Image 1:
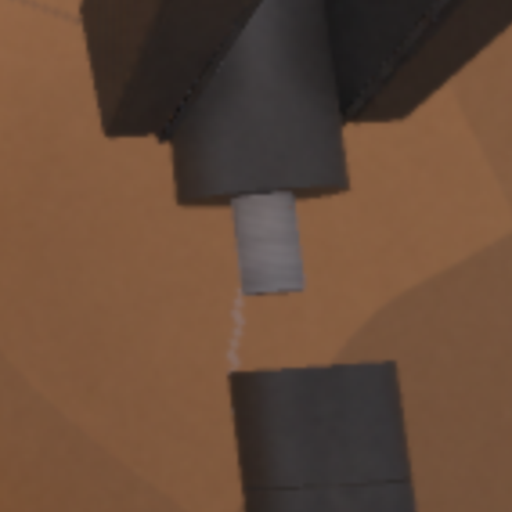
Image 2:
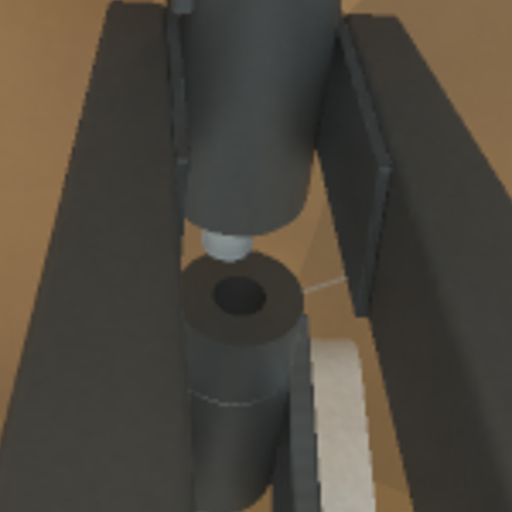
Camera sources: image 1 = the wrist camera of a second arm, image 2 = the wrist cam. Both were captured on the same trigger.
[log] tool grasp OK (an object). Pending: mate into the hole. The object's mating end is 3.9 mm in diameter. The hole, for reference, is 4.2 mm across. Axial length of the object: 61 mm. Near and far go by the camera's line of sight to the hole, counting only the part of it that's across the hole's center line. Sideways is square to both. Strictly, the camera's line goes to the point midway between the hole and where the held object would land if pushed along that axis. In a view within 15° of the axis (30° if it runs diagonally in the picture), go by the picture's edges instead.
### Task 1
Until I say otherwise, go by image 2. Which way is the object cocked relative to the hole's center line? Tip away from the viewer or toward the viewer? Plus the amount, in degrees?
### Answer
toward, 1 degree
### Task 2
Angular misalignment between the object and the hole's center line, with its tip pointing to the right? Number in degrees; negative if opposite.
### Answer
-1
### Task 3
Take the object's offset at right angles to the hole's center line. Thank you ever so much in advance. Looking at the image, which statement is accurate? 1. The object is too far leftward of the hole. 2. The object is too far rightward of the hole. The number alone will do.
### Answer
1
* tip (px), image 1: [273, 292]
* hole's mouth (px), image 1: [310, 366]
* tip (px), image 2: [226, 243]
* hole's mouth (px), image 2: [239, 295]
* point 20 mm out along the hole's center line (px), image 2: [265, 106]
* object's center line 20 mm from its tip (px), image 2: [255, 38]
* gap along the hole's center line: 5.0 mm
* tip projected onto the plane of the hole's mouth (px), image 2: [221, 285]
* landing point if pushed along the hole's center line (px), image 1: [283, 368]
